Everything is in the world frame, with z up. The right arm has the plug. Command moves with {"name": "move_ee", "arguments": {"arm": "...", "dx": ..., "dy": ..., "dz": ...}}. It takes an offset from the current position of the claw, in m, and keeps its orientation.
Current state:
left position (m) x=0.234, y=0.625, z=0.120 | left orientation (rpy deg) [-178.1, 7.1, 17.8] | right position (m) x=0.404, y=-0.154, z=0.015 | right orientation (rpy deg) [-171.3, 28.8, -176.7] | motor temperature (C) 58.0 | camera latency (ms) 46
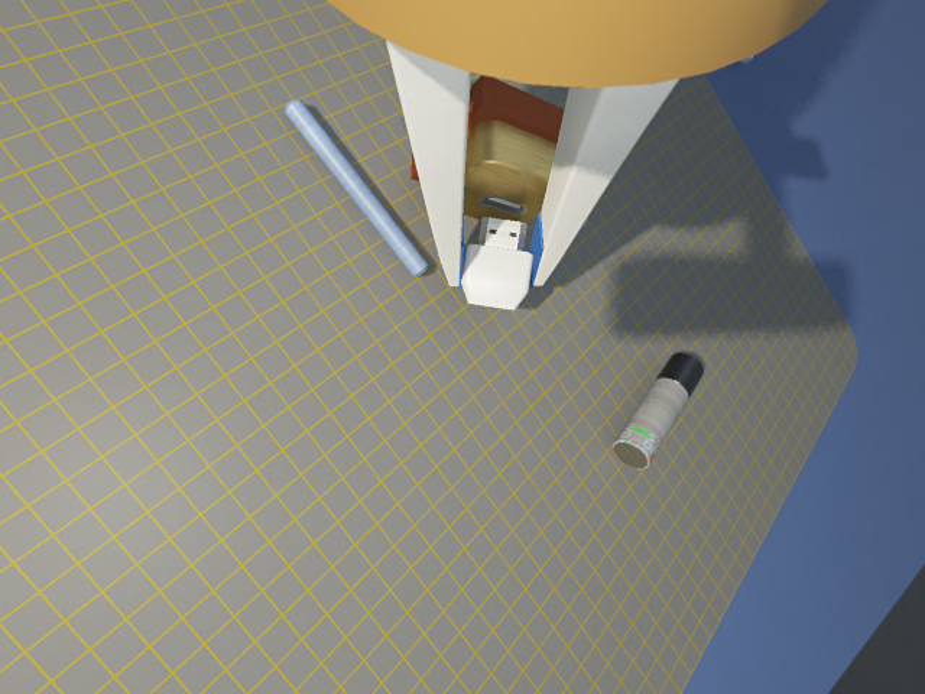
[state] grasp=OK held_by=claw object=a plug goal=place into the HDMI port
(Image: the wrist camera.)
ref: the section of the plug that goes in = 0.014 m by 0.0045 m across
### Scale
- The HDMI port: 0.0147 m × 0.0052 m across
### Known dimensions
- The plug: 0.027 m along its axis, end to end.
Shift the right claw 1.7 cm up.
{"name": "move_ee", "arguments": {"arm": "right", "dx": 0.000, "dy": 0.000, "dz": 0.017}}
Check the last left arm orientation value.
[-178.1, 7.1, 17.8]
